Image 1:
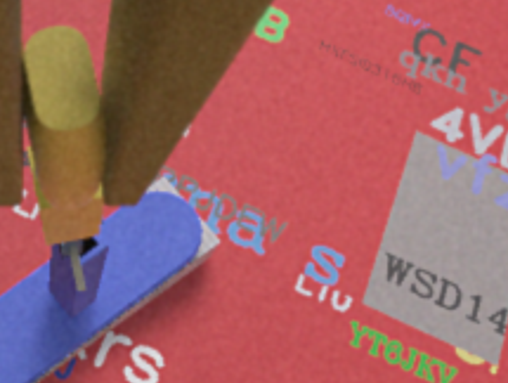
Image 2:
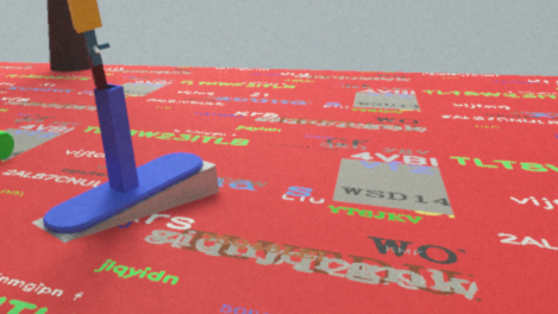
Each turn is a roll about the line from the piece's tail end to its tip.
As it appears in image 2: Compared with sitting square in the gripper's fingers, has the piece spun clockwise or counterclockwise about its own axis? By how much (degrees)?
counterclockwise, 12°

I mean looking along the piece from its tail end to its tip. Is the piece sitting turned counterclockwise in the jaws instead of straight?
yes

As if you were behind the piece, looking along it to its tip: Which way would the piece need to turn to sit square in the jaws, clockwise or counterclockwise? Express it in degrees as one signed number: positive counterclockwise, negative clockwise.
-12

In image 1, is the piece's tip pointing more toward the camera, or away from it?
away
